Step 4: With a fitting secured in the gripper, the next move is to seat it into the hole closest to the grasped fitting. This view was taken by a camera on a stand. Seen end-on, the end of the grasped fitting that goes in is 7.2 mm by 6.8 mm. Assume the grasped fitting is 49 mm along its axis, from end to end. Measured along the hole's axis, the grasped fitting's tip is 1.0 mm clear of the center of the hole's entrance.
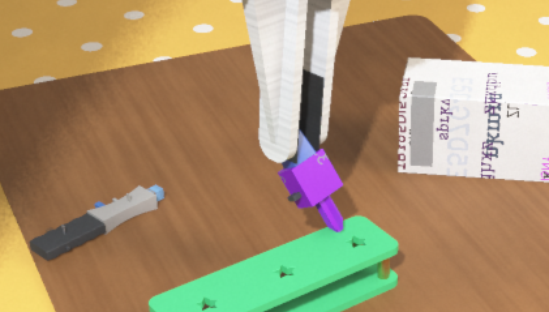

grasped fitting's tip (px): (340,230)
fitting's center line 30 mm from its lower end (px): (304,168)
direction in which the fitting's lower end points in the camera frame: [0.47, 0.85, 0.25]
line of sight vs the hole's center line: 55.6 degrees
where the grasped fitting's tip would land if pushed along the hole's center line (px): (340,232)
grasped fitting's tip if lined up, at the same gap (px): (356,239)
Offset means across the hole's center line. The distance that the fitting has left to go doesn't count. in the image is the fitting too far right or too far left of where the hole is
too far left
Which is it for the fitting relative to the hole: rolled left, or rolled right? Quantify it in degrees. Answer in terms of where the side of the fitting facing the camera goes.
Can't tell exactly from this view: probably between 5.0 degrees left and 26.0 degrees right. A closer look or another angle would help.
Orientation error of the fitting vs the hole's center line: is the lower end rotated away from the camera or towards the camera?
towards
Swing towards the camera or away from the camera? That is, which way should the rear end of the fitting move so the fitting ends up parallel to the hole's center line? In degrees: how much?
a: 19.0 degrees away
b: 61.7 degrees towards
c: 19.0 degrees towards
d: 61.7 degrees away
c
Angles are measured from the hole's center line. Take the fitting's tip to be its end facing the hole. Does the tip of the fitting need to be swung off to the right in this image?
No.
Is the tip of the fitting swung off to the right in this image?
Yes.
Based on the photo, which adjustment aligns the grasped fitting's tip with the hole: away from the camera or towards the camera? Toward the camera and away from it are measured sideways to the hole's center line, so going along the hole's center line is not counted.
towards
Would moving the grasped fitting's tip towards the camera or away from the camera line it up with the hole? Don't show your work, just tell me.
towards
